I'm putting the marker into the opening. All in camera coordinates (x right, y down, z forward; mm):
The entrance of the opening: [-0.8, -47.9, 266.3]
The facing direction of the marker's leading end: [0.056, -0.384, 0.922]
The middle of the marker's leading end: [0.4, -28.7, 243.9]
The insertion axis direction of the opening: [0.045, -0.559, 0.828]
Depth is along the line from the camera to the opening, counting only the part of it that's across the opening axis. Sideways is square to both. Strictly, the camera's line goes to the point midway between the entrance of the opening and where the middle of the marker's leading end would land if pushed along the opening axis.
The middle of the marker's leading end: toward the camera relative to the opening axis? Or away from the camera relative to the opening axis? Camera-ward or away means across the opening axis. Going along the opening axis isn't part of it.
away

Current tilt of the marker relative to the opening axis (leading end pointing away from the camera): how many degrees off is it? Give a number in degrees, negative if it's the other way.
11

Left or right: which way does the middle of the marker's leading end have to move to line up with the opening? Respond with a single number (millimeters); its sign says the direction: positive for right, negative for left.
-2.9

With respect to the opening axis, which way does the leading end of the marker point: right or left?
right
